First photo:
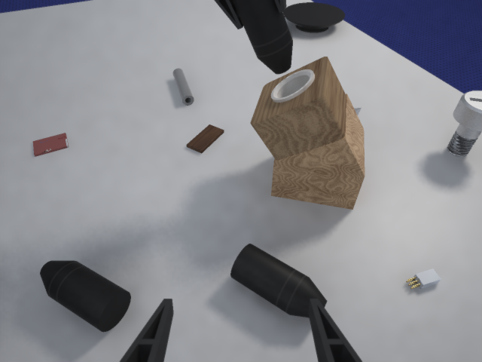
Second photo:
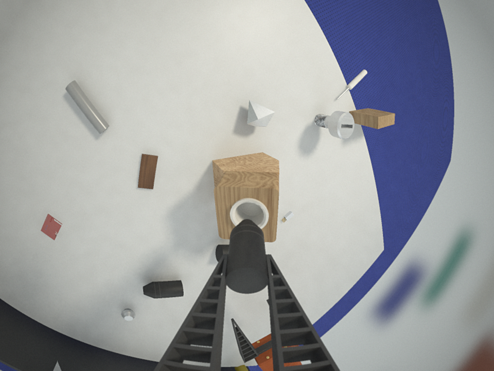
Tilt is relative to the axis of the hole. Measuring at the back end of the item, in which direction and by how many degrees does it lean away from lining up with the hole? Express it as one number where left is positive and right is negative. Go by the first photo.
-7°

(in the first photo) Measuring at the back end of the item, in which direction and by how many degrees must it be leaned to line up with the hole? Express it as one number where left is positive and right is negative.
+7°

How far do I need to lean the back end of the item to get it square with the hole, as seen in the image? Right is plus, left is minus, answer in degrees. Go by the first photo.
-7°

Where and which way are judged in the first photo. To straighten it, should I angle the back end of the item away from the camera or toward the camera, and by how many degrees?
Away from the camera, 3 degrees
